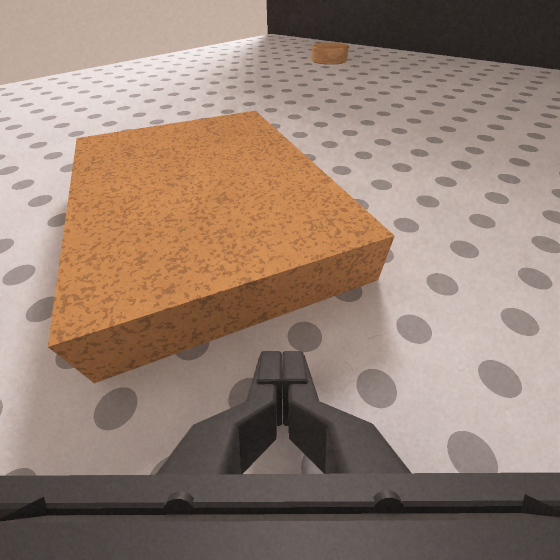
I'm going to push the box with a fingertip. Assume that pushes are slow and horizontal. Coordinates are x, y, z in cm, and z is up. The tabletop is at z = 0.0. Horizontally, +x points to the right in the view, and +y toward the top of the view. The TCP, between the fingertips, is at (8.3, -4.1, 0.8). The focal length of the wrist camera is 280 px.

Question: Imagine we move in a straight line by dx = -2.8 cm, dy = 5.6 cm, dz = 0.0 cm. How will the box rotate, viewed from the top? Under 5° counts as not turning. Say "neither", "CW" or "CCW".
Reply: neither

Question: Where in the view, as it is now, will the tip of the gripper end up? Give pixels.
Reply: (226, 265)

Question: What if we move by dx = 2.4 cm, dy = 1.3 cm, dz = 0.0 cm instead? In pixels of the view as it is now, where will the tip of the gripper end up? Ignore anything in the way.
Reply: (341, 340)

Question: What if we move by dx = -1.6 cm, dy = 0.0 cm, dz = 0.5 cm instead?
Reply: (237, 365)
